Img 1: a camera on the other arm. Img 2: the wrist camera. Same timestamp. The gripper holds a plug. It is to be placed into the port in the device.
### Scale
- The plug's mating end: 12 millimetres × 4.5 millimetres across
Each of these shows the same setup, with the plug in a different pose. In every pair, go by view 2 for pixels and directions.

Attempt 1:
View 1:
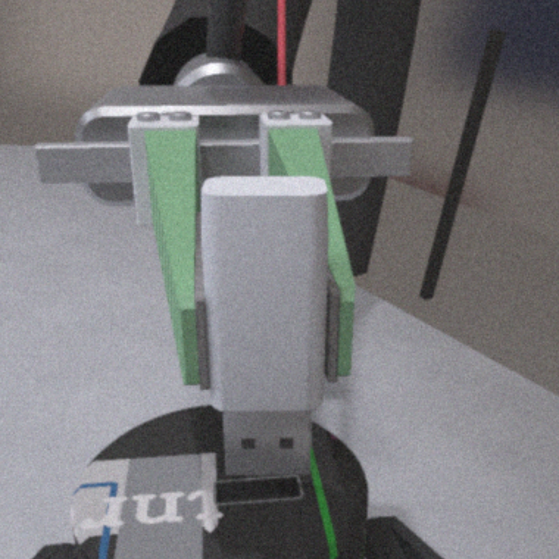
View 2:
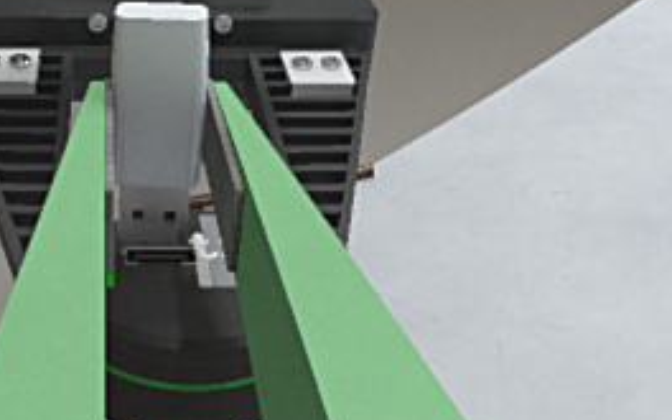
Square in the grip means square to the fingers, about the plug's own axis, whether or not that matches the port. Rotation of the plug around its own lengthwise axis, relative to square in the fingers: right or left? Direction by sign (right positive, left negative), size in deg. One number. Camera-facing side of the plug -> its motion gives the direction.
-6

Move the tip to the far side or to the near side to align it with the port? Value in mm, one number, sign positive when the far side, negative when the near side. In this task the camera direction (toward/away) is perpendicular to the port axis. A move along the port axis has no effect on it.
0.4

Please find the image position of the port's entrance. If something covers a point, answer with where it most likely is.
x=160, y=255

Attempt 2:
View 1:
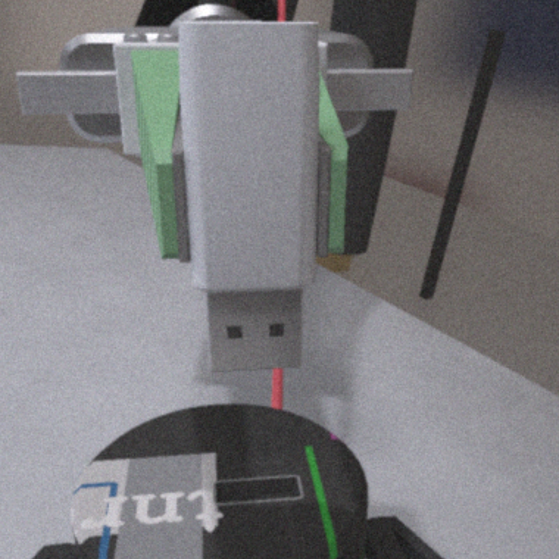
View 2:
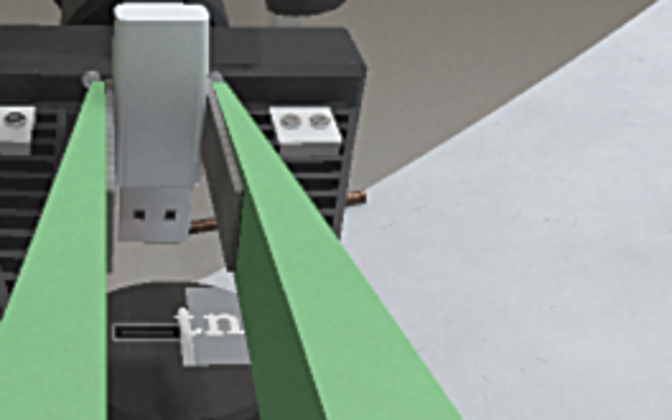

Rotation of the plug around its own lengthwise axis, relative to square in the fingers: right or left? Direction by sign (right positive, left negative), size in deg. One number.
0

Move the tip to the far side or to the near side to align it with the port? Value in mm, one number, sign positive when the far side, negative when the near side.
0.0

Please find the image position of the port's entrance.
x=147, y=332

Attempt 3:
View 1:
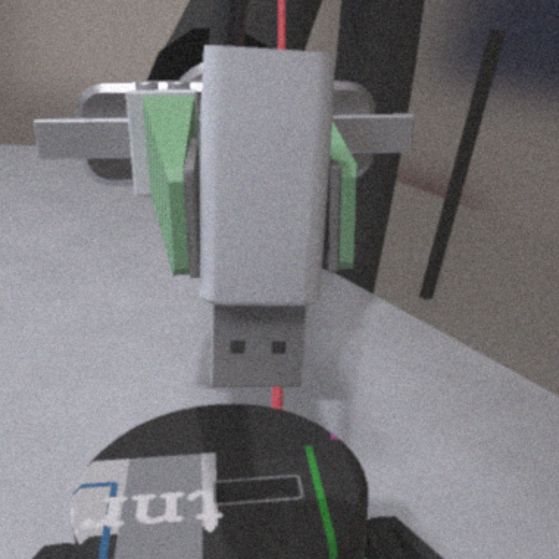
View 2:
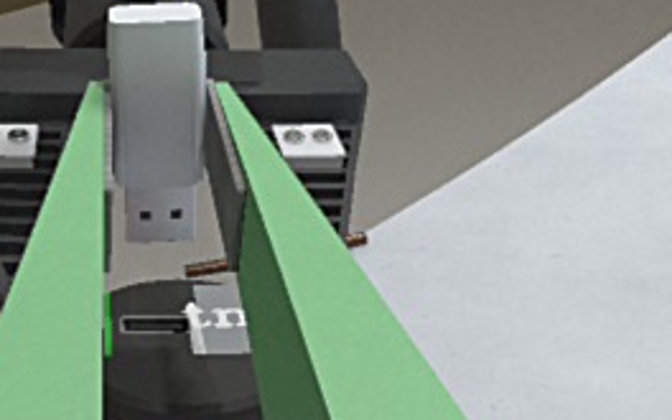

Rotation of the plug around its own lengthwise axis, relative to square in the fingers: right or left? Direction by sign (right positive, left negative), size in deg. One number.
0

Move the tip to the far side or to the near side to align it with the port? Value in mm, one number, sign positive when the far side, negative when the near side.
-0.1

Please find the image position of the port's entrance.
x=156, y=325

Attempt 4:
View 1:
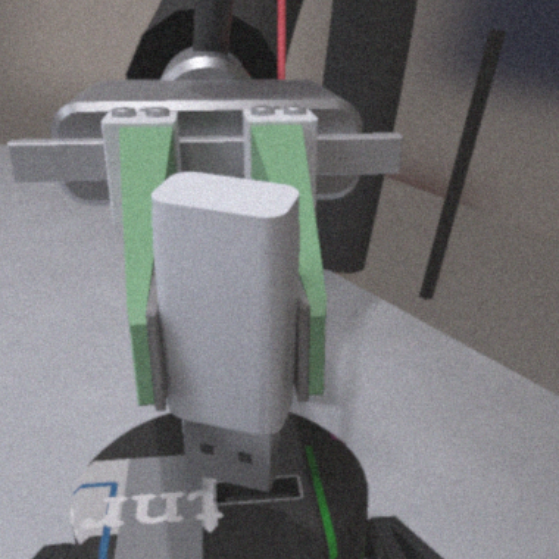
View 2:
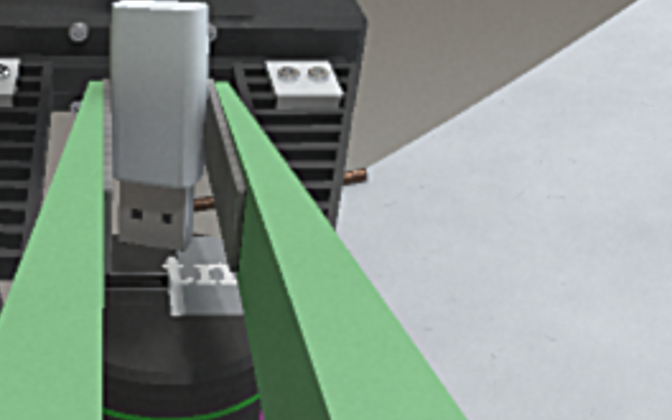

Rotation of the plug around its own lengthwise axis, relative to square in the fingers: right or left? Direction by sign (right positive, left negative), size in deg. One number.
-22

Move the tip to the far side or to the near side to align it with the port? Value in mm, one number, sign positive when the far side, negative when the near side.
-3.3

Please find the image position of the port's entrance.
x=133, y=281
